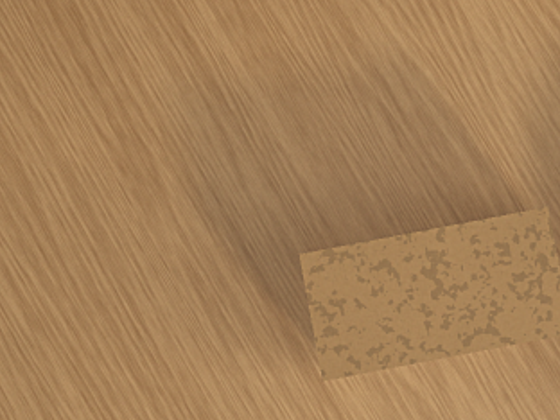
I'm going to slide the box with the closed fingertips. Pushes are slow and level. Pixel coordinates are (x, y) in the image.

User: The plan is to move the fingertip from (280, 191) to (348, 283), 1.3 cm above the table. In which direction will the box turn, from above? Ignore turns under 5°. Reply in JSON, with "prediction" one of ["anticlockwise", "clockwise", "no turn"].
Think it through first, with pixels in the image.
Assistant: In the image, it goes mostly down.
The center of mass is at (433, 290).
The push's line passes left of the center of mass.
Pushing down, left of the center of mass, turns it counterclockwise.
Answer: {"prediction": "anticlockwise"}
